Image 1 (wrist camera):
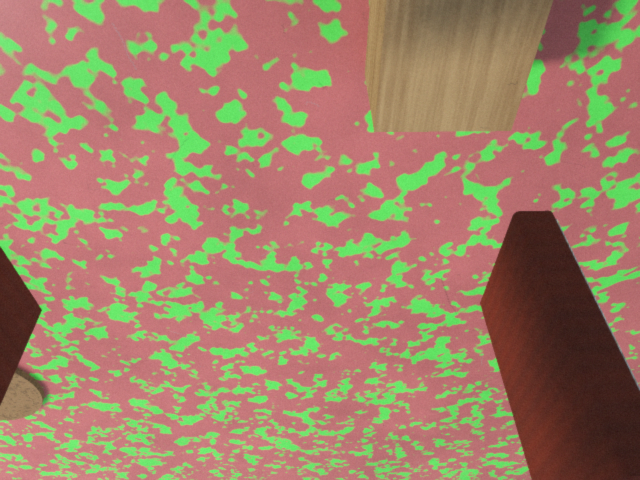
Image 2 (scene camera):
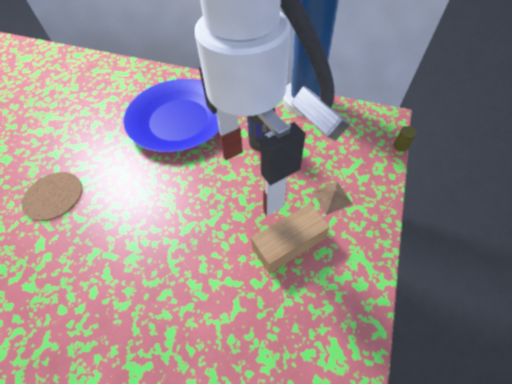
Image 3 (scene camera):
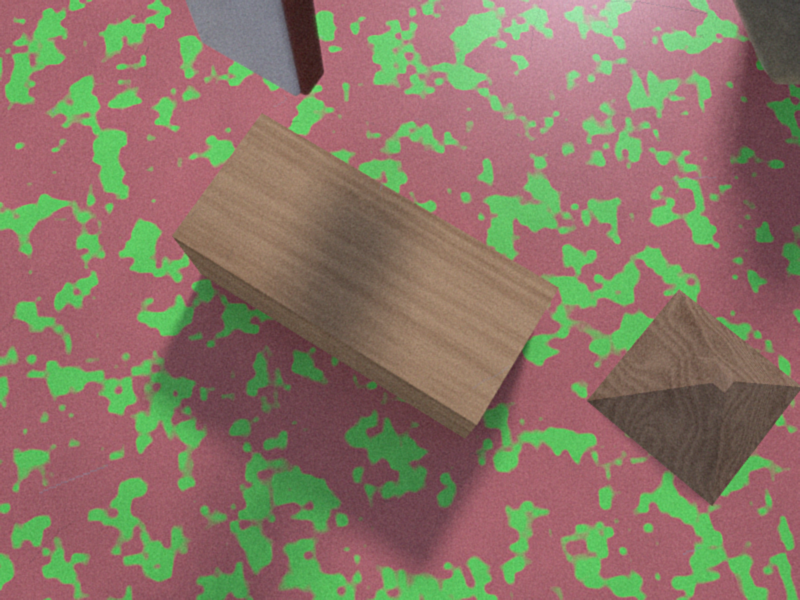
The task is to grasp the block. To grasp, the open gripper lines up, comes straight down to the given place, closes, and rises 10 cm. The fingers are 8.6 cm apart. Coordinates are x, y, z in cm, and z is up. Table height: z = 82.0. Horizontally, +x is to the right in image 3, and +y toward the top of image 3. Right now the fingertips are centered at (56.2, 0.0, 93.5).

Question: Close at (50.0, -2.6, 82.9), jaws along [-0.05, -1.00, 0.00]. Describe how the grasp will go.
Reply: A finger catches its edge, and pushes it aside.
